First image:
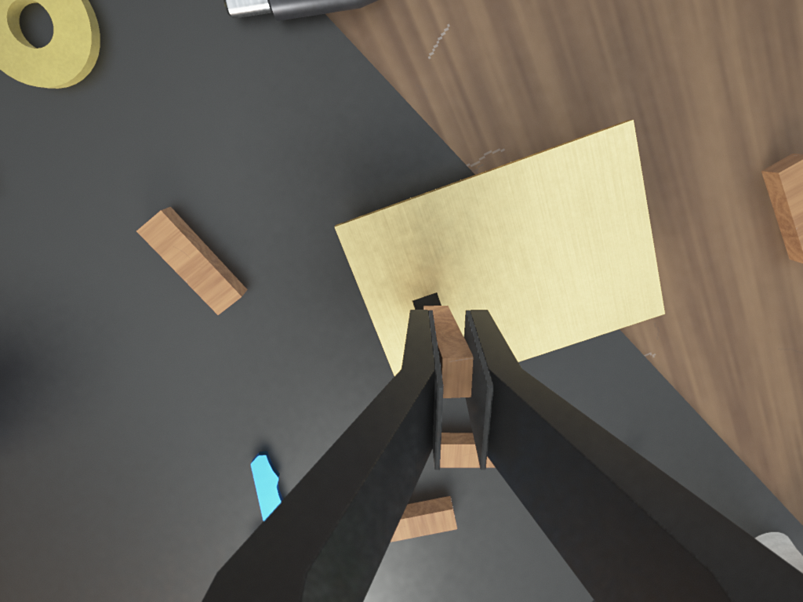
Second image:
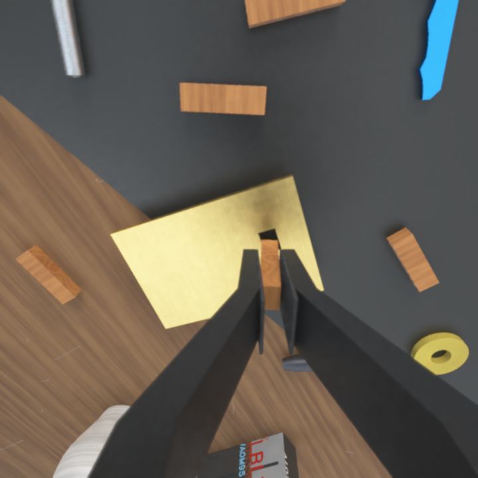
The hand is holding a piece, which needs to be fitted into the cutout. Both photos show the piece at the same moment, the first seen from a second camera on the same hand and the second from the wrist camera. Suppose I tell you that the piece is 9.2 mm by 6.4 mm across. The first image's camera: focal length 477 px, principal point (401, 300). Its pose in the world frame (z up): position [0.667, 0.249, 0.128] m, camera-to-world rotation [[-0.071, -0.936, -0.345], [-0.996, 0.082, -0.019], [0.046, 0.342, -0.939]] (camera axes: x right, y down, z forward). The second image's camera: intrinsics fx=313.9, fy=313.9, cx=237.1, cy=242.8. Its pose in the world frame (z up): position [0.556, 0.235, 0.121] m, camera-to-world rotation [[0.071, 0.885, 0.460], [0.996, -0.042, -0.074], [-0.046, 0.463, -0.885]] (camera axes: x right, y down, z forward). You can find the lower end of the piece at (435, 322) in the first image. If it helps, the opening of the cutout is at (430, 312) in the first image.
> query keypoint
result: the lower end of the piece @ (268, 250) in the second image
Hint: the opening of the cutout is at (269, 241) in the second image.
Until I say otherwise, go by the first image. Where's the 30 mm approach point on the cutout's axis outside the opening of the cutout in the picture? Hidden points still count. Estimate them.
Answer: (443, 361)

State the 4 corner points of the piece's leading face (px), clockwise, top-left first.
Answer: (424, 306), (448, 305), (446, 337), (423, 338)

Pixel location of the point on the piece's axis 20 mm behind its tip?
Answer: (448, 355)

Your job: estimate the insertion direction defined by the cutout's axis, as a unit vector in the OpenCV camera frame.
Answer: [-0.05, -0.34, 0.94]

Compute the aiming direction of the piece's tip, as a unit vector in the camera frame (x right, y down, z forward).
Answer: [-0.08, -0.33, 0.94]

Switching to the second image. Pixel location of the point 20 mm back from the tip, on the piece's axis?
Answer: (269, 278)

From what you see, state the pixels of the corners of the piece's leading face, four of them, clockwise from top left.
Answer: (261, 239), (277, 240), (276, 260), (260, 259)

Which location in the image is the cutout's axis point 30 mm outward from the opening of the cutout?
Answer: (273, 281)

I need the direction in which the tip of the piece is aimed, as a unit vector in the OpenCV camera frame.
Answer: [0.08, -0.47, 0.88]

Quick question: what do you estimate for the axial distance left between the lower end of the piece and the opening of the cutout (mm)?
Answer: 7.6

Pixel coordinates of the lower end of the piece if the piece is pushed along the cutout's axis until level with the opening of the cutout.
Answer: (268, 241)

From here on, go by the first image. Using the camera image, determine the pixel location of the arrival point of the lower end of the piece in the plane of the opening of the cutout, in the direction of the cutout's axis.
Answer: (432, 311)

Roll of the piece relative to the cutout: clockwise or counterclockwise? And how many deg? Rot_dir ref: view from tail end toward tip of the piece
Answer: 19 degrees clockwise

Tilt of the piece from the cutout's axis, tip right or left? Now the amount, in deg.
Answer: 2 degrees left

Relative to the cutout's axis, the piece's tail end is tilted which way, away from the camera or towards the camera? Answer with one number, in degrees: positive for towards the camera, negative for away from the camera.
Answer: 0
